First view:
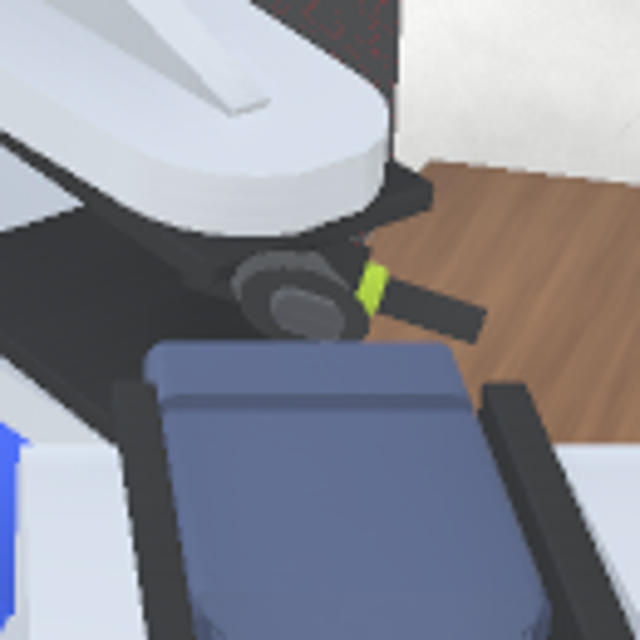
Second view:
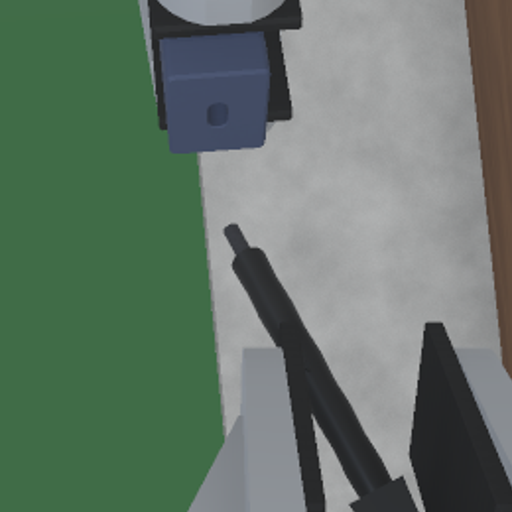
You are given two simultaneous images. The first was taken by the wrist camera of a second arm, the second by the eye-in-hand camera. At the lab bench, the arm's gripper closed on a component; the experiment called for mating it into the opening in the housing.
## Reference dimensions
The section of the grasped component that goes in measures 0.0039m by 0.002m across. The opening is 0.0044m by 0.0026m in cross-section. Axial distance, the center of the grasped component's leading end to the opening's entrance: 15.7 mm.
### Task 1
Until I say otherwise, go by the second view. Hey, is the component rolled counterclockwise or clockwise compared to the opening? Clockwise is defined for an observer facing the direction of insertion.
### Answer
Counterclockwise
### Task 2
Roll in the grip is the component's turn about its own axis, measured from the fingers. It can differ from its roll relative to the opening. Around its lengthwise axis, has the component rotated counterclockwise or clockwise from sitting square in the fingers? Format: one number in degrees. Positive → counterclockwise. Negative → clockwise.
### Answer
16
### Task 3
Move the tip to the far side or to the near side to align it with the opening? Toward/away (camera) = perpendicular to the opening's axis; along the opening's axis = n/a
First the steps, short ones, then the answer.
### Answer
The second view: tip at (231, 230), opening at (218, 115)
The first view: tip at (309, 318), opening at (291, 456)
Let g be the gap along the axis, d the offset away from the second view's camera, and s the offset to the right in the second view
s ≈ -0.1 mm
In the second view it looks 13.8 mm out along the axis: 0.76 g + 0.65 d = 13.8
In the first view it looks 2.7 mm across the axis (right is positive): 0.93 d - 0.36 s = 2.7
Solving: g = 15.7 mm, d = 2.9 mm
Final answer: Near side
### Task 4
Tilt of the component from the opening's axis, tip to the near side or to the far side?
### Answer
Near side
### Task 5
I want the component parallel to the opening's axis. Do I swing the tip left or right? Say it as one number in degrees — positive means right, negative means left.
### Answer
20
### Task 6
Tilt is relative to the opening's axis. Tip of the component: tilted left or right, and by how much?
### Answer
Left by 20°
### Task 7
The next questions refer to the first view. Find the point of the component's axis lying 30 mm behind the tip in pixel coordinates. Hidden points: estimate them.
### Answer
(282, 274)
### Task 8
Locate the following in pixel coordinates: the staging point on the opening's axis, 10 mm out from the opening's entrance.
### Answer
(268, 363)
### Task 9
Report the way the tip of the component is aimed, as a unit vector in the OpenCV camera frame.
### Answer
[-0.08, 0.15, -0.99]
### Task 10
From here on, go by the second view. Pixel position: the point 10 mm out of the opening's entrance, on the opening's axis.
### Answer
(225, 178)
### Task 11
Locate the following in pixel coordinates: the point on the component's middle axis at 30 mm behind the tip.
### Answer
(348, 441)
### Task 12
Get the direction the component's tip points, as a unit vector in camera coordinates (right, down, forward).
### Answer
[-0.43, -0.84, 0.34]
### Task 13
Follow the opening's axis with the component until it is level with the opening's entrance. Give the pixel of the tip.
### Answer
(219, 130)
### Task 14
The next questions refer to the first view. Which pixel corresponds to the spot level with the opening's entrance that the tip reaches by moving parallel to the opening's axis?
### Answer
(349, 459)
